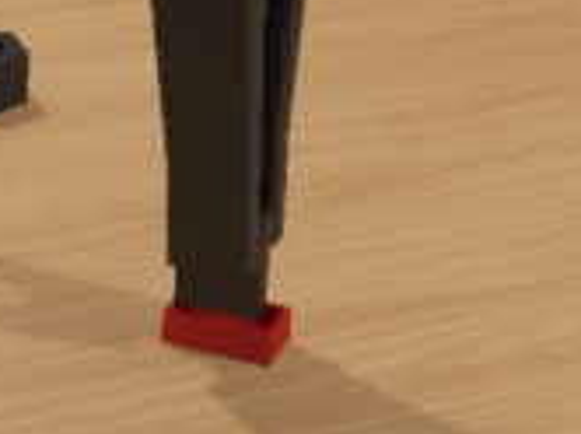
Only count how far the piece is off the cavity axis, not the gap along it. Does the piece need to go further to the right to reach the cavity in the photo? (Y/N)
Y
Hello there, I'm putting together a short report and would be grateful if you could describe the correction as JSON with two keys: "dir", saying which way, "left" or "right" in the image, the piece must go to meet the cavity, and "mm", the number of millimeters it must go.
{"dir": "right", "mm": 2}
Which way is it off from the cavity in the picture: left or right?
Left
